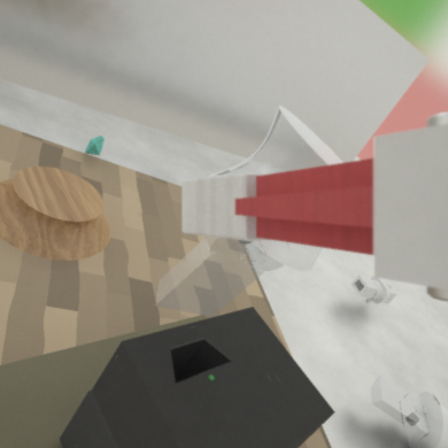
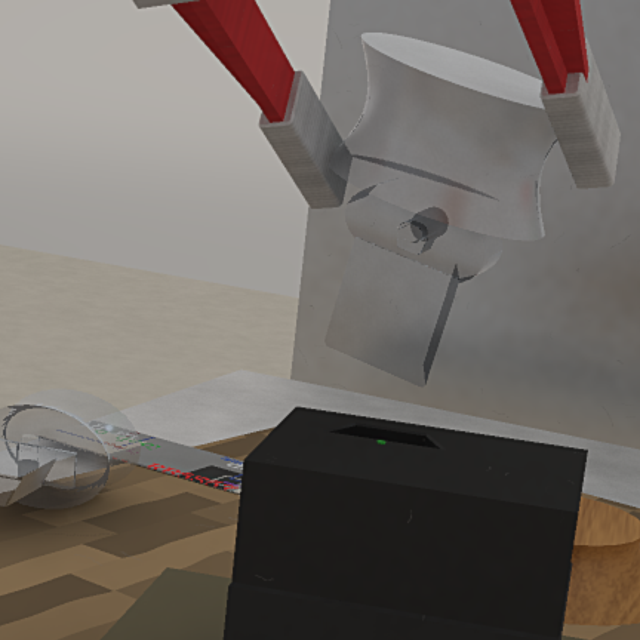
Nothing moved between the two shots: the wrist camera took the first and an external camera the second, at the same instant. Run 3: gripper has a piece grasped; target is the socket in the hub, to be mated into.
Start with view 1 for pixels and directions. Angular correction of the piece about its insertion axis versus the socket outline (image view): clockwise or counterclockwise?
counterclockwise
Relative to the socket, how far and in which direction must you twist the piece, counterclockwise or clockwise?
Twist it 13° counterclockwise.
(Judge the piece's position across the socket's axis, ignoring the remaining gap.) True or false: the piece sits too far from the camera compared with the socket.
True
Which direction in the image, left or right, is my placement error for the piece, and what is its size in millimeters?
Left, 18 mm
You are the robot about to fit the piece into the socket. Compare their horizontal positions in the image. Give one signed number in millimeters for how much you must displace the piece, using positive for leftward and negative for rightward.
-18 mm
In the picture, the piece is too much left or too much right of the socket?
Too much left
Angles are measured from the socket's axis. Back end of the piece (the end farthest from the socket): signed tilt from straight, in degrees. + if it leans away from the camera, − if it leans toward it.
6°
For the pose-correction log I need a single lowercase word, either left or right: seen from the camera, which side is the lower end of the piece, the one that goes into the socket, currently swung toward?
left
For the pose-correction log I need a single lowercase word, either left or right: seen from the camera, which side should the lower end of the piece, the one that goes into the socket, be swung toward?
right
